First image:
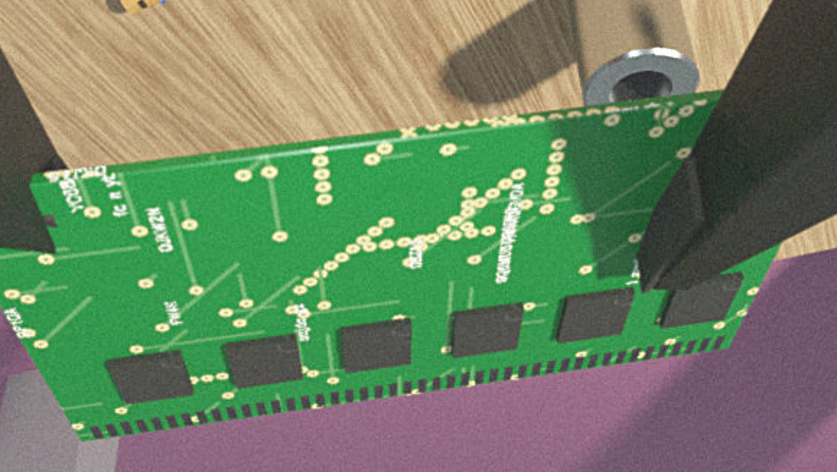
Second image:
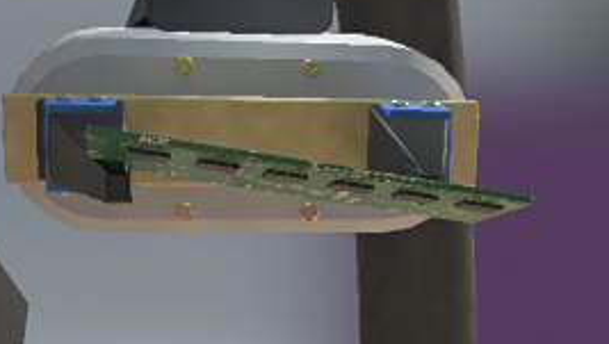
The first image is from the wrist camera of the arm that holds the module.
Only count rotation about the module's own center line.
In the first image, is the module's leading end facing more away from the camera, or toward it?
Away
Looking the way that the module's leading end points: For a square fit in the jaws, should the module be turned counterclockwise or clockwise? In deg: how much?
Clockwise, 8 deg
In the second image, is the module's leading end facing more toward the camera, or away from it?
Toward
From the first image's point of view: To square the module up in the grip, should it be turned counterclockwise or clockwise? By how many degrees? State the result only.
Clockwise, 8 deg
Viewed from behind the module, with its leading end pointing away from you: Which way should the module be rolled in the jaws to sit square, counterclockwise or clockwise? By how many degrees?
Clockwise, 8 deg
